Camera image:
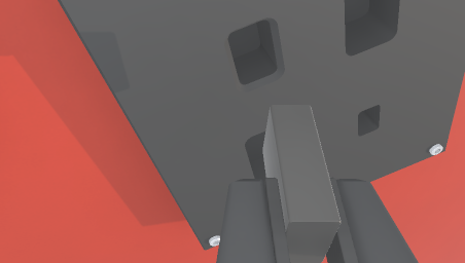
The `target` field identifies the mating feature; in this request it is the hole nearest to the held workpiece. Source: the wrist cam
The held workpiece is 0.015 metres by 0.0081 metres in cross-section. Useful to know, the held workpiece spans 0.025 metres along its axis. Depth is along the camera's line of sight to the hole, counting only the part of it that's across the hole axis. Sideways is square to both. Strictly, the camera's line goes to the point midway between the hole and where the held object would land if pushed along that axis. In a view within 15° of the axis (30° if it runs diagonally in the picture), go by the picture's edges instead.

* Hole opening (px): (256, 57)
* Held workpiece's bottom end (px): (285, 129)
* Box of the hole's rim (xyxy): [228, 20, 280, 90]
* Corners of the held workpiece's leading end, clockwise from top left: (270, 104), (311, 104), (298, 151), (262, 151)
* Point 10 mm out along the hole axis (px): (272, 83)
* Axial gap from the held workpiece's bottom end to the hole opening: 21 mm
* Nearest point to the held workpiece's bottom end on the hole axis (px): (294, 116)
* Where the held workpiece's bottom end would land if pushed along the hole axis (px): (248, 69)
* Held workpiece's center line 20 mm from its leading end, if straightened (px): (334, 209)
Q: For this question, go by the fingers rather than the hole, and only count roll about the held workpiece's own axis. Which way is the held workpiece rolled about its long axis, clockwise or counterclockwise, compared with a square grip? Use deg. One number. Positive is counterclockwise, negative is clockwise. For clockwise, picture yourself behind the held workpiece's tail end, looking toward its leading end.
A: 0
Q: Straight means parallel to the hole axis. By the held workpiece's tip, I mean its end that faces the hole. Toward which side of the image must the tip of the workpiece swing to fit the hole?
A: Left
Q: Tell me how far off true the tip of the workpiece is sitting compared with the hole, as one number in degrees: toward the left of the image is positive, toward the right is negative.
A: -16°
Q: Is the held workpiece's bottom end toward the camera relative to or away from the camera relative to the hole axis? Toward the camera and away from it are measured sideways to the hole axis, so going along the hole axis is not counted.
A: Away
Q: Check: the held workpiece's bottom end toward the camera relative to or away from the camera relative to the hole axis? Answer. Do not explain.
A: Away
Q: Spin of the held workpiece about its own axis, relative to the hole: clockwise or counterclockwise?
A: Clockwise
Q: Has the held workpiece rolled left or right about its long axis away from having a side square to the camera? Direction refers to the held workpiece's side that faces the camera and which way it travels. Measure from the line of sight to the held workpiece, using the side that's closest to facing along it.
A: Right
